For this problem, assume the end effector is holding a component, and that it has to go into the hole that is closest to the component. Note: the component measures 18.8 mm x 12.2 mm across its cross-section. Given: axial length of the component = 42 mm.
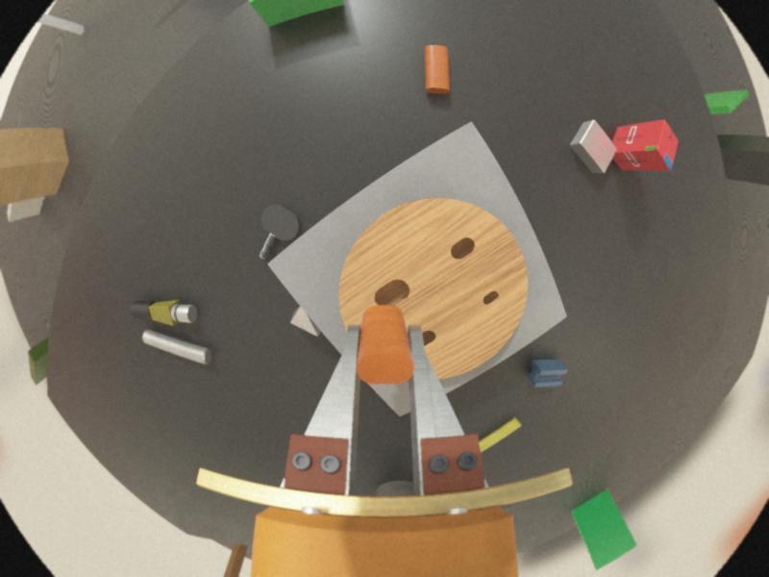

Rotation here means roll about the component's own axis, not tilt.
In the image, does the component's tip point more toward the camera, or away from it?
away
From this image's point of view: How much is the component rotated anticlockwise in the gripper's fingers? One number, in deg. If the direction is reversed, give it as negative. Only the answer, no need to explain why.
0
